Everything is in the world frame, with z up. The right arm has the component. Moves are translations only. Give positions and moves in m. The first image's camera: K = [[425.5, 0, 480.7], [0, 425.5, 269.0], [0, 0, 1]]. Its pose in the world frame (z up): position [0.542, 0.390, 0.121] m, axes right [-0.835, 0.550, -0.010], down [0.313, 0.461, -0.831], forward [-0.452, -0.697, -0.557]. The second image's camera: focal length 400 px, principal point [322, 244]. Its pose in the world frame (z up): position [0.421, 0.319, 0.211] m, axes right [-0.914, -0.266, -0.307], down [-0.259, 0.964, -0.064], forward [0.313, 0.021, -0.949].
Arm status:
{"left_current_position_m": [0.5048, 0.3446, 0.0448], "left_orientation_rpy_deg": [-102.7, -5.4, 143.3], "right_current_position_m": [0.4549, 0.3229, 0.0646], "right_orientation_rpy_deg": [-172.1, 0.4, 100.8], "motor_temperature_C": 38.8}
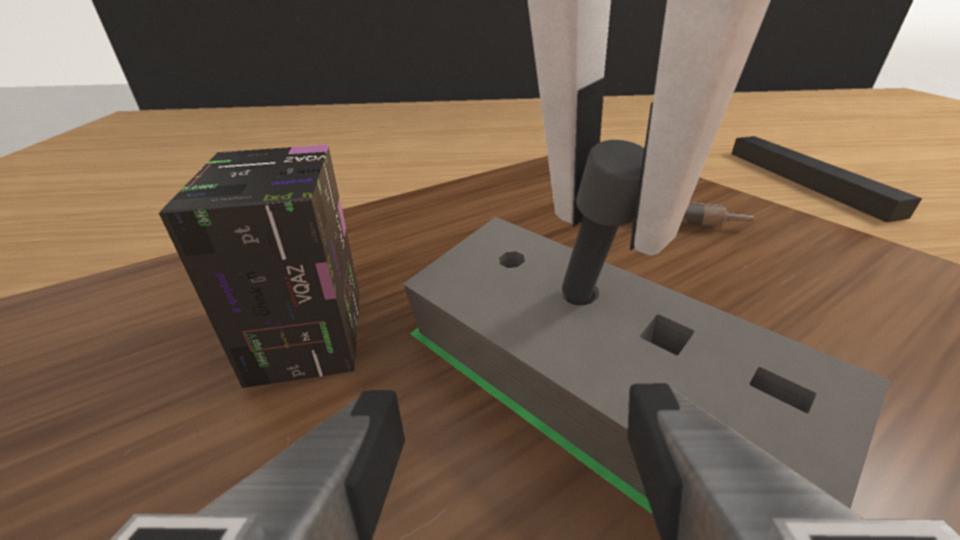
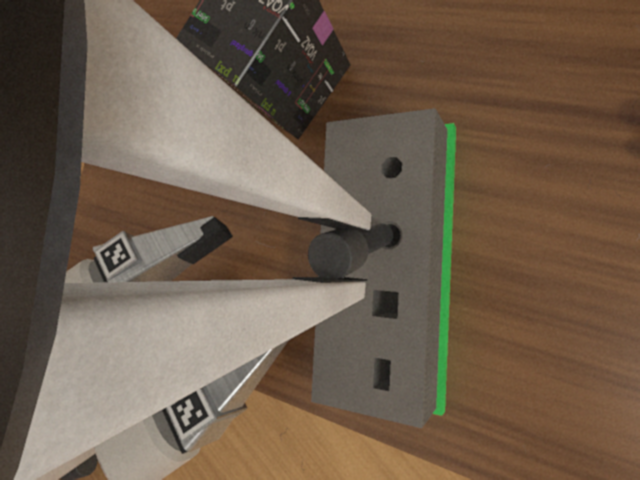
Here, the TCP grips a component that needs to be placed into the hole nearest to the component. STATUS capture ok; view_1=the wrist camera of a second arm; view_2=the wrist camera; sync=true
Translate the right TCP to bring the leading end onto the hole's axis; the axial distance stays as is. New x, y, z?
[0.4529, 0.3224, 0.0649]
